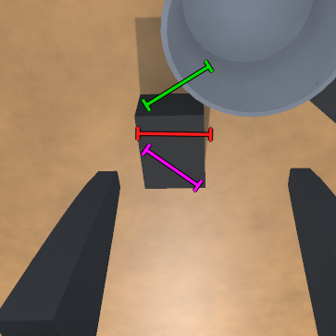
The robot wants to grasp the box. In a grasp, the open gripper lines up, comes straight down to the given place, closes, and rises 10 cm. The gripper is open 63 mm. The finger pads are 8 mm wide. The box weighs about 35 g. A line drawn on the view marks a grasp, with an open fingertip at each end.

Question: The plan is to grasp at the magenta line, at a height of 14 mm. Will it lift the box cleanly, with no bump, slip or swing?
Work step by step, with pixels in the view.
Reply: Open fingertips: (146, 149) and (198, 185)
Way in: a finger hits the box at (141, 165).
Answer: No.
